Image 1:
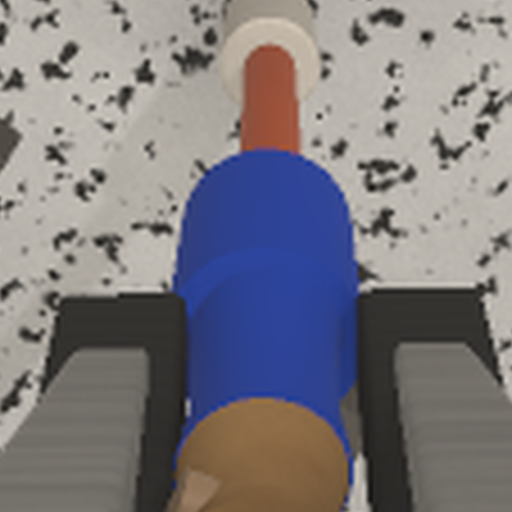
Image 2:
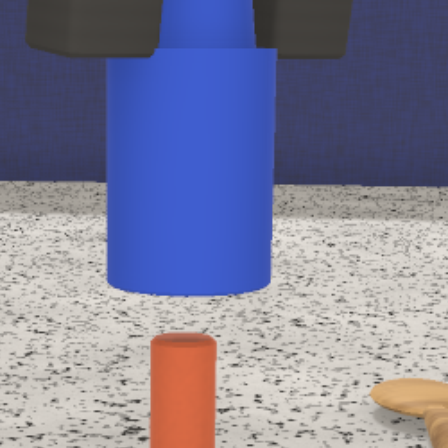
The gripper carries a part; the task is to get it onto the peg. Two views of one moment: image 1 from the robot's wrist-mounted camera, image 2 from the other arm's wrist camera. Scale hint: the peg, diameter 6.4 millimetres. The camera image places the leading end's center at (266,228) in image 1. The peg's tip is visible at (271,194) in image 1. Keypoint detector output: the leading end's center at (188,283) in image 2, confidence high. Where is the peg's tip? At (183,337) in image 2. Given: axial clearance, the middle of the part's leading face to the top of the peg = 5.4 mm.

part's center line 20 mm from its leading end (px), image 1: (265,330)
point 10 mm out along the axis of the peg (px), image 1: (272,235)
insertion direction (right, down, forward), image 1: [-0.03, -0.24, 0.97]
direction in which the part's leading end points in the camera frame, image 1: [-0.02, -0.25, 0.97]
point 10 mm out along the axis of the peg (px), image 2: (184,234)
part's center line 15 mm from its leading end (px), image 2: (190,124)
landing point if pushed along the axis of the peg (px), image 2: (187,339)
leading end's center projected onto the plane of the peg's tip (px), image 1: (266,206)
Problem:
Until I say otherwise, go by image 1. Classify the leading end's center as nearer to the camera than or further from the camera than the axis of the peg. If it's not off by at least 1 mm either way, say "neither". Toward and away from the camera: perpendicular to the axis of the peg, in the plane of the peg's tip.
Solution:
further
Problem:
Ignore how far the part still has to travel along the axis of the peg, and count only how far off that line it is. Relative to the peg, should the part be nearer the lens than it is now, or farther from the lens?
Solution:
Nearer
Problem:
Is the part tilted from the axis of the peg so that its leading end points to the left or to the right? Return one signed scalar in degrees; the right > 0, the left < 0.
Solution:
1
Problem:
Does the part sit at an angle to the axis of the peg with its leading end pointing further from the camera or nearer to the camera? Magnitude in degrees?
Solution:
1° nearer
